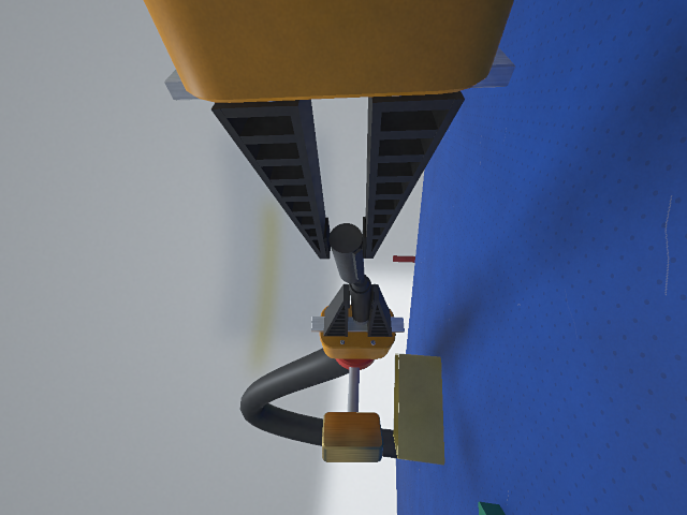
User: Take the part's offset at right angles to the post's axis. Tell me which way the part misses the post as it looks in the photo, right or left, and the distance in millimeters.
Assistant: Left, 6.1 millimeters
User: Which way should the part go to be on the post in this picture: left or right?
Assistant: right
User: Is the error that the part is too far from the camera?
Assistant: Yes
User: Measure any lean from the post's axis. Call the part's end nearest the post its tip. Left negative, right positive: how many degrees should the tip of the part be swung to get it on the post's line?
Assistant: -2°
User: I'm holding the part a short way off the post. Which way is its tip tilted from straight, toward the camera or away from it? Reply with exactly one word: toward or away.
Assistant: away
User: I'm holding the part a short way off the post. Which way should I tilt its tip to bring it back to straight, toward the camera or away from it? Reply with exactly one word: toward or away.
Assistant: toward
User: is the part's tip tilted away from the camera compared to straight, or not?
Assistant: yes
